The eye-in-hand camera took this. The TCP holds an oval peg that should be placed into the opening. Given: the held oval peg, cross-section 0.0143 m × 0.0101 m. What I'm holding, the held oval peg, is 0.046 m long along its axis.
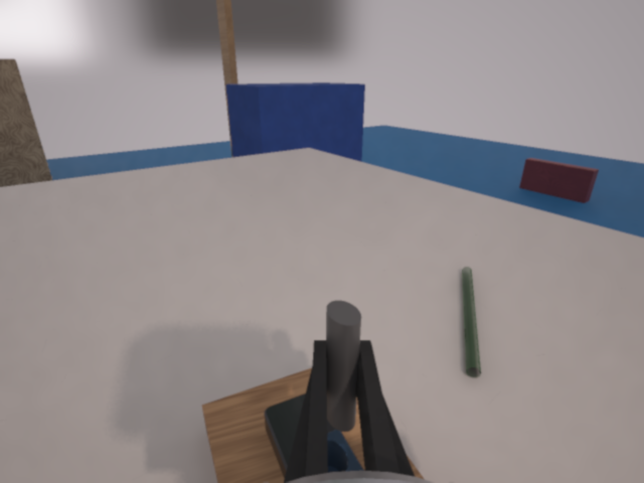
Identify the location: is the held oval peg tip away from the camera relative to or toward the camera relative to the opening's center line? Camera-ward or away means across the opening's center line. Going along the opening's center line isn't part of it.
Away

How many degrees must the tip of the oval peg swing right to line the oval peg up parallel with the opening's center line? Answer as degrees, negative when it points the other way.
0.1
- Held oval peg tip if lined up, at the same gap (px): (333, 425)
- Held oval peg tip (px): (340, 415)
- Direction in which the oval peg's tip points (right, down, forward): [0.00, 0.91, 0.41]

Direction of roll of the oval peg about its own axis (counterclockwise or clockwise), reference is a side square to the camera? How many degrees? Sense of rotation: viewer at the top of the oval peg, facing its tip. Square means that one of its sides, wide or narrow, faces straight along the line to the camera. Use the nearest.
Counterclockwise, 29.5 degrees
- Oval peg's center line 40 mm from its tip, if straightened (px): (342, 327)
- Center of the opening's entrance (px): (332, 456)

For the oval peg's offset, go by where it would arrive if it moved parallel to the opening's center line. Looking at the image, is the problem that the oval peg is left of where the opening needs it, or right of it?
It's right of it.

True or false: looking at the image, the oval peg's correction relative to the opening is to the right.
False

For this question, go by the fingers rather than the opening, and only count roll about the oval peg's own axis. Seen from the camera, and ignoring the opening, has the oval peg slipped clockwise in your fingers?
No
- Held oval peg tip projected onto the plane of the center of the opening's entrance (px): (339, 446)
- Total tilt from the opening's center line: 0.1 degrees
